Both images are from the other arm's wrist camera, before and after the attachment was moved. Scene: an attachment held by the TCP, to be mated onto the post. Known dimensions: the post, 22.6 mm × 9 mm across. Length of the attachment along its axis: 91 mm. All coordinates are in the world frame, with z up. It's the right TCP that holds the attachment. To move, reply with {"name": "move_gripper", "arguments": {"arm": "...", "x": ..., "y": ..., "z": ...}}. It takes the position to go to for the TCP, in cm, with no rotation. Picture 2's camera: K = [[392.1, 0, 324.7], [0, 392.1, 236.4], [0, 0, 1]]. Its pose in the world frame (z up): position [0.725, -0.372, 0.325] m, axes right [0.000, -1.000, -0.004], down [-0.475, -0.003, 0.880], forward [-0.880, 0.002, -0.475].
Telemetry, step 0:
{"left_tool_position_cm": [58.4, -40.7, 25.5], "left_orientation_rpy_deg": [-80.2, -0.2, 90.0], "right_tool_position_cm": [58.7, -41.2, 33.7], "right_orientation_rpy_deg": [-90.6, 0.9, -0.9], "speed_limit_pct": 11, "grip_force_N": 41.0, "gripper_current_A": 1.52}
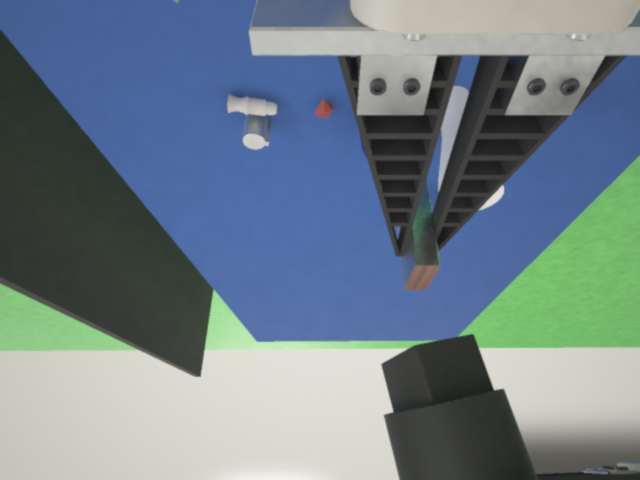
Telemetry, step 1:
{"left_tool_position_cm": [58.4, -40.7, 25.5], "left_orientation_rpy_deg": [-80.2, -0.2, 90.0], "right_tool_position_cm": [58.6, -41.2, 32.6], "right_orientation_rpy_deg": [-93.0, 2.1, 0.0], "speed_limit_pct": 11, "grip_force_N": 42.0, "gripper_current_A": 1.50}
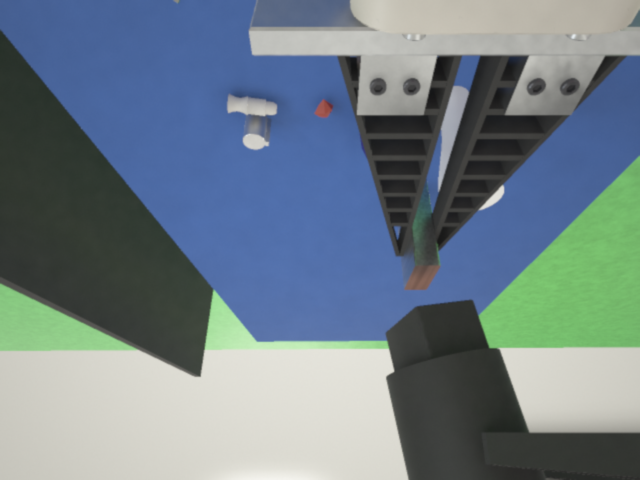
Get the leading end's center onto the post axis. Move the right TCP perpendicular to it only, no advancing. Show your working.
Now at [58.6, -41.2, 32.6]
Move by [0.3, 0.0, 0.0]
x: 58.6 + 0.3 = 58.9
y: -41.2 + 0.0 = -41.2
z: 32.6 + 0.0 = 32.6
Answer: {"name": "move_gripper", "arguments": {"arm": "right", "x": 58.9, "y": -41.2, "z": 32.6}}

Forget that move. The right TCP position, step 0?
[58.7, -41.2, 33.7]

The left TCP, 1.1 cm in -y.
{"name": "move_gripper", "arguments": {"arm": "left", "x": 58.4, "y": -41.8, "z": 25.5}}
